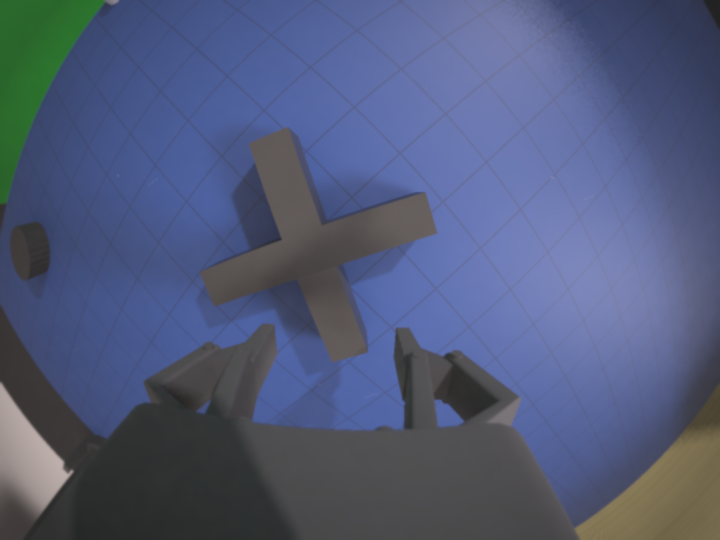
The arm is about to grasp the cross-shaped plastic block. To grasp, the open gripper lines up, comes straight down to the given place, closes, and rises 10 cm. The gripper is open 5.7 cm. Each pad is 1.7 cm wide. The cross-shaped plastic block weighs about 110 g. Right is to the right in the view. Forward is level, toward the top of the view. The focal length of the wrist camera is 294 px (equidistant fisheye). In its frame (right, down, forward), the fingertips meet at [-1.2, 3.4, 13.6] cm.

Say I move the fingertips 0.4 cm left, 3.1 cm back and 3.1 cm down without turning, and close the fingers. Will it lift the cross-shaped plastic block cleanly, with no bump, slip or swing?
No
